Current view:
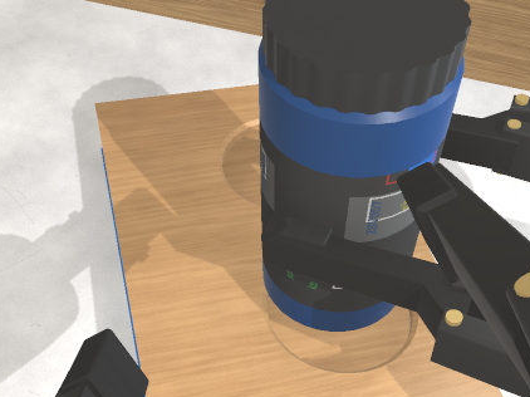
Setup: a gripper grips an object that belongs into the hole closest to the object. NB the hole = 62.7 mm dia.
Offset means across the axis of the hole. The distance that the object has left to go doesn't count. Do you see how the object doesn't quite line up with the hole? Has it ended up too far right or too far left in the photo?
It's ended up too far left.
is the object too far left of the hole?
yes
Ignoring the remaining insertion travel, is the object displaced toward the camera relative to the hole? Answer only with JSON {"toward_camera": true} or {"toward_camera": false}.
{"toward_camera": false}
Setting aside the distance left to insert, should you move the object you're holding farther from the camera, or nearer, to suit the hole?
Nearer
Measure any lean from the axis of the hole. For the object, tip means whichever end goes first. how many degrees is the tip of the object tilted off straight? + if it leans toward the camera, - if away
-1.7°
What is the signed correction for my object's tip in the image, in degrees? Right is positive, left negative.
-3.6°
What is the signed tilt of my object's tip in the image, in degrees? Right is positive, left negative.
3.6°
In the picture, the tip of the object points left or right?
right
